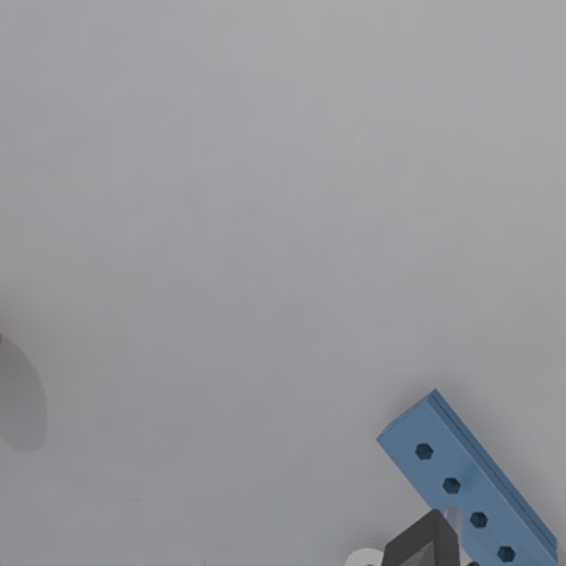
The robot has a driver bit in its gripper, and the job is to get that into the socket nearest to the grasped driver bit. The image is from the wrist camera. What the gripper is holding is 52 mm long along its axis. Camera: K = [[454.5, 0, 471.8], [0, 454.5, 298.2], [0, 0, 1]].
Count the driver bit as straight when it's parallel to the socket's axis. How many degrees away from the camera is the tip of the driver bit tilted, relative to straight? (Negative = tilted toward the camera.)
11°
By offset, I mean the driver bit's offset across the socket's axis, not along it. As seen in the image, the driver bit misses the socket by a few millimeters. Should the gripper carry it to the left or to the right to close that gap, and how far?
To the left, 3.5 mm
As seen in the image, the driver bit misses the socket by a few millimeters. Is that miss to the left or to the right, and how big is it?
To the right, 3.5 mm
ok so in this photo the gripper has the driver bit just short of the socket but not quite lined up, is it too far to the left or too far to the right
too far to the right
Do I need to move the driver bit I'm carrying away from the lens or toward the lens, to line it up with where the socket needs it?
I need to move it toward the lens.
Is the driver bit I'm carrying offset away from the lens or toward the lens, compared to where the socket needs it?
It's offset away from the lens.
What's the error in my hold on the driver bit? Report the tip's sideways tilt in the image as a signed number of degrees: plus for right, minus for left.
-5°
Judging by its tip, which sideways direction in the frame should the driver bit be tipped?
Right
